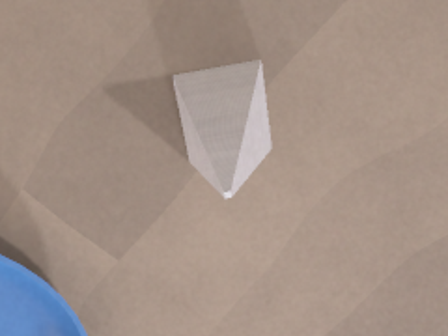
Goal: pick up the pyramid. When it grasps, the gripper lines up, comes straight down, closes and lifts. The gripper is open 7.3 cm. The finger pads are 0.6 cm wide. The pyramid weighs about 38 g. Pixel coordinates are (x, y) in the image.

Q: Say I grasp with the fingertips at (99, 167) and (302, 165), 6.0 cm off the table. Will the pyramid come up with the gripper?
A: Yes.
